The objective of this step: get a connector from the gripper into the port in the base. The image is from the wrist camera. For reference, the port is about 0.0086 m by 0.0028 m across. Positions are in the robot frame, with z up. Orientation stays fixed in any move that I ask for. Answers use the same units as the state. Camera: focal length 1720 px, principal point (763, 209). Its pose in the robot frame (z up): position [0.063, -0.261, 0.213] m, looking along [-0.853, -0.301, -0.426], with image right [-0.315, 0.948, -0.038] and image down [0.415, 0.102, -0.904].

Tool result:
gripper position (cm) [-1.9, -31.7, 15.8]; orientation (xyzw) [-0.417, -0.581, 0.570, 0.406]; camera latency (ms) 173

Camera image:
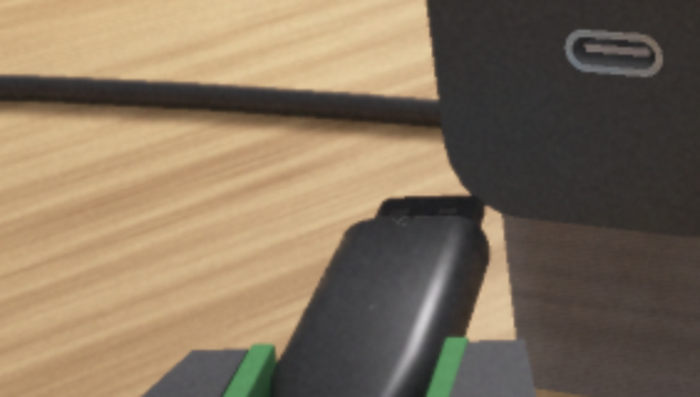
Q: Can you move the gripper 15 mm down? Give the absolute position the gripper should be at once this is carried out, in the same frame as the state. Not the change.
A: [-1.9, -31.7, 14.3]
